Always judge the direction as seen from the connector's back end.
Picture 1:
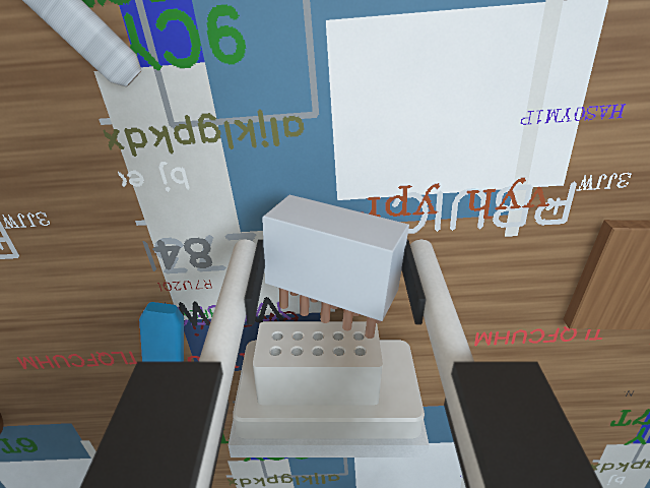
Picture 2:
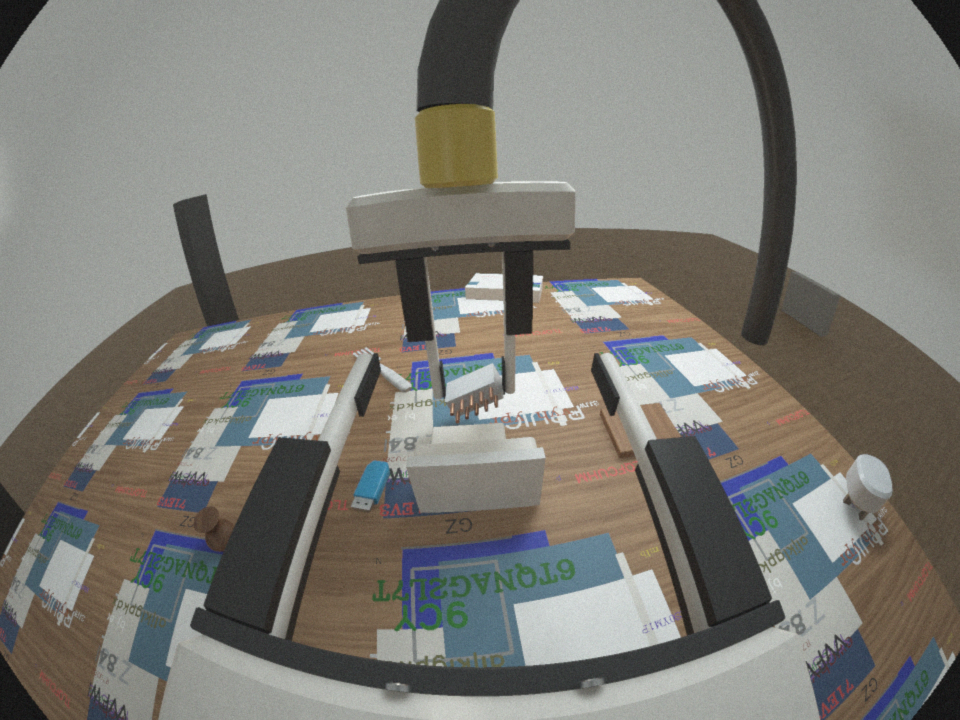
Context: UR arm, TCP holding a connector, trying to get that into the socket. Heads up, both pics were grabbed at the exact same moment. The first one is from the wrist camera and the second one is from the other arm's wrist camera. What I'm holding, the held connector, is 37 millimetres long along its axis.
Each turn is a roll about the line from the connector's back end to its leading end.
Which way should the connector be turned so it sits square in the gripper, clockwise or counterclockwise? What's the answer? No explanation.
counterclockwise
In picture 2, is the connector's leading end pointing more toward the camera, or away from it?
toward
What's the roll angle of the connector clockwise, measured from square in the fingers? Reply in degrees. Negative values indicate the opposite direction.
24
